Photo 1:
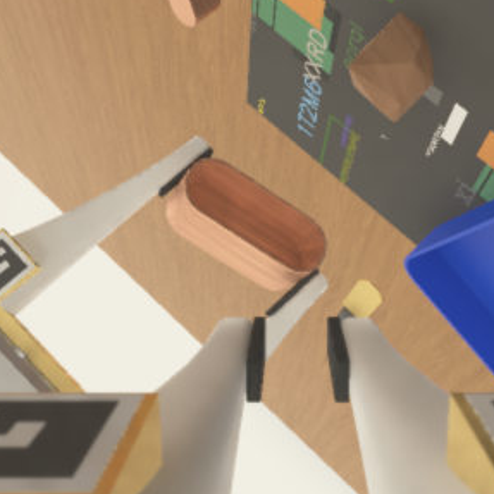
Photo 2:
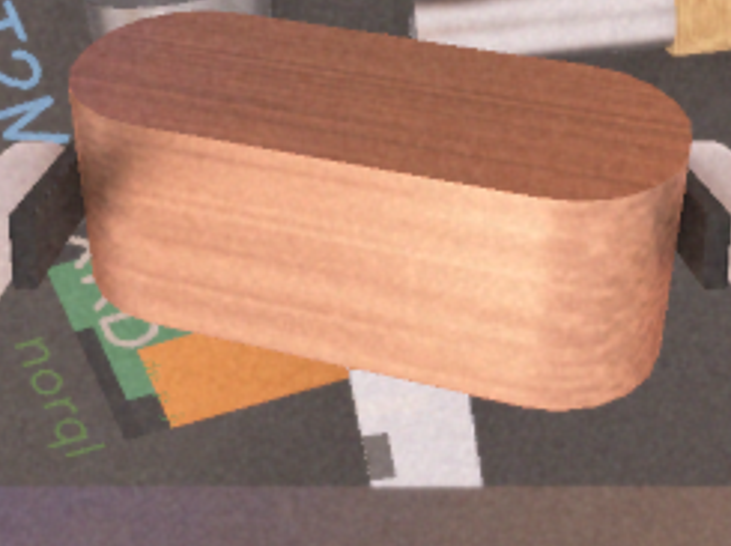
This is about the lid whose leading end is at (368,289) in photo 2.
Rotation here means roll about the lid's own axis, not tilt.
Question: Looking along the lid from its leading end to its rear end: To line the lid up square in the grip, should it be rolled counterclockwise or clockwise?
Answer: Clockwise
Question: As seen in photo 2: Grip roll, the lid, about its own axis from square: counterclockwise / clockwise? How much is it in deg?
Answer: 18° clockwise
